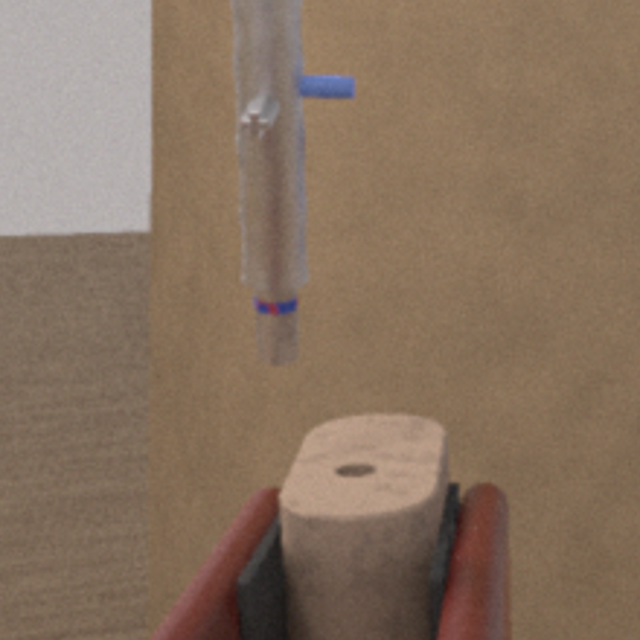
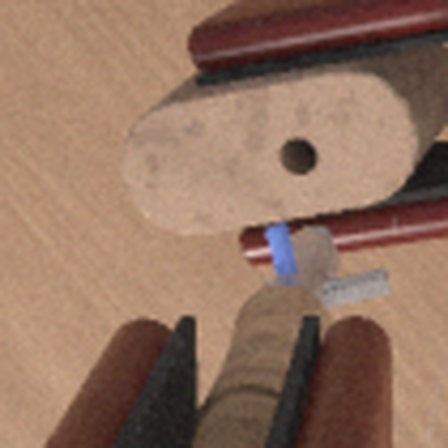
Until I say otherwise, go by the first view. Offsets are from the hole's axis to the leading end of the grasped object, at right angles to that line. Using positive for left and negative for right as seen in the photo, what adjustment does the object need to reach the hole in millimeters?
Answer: -6.3 mm

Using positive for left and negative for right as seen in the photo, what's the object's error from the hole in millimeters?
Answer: +6.3 mm

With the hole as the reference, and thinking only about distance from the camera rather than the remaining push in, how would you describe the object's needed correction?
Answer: Further from the camera

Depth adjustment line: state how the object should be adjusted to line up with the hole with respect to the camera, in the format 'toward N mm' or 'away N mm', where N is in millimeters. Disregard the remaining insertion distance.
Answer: away 2.1 mm

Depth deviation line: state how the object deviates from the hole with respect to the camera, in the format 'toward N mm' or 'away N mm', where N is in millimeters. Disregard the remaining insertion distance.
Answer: toward 2.1 mm

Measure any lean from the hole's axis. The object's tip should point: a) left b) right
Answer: b

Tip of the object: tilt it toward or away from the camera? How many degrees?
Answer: Toward, 11°

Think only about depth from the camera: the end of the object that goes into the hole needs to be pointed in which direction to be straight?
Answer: Toward the camera

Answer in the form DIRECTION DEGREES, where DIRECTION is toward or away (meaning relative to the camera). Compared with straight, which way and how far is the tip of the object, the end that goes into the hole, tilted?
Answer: away 11
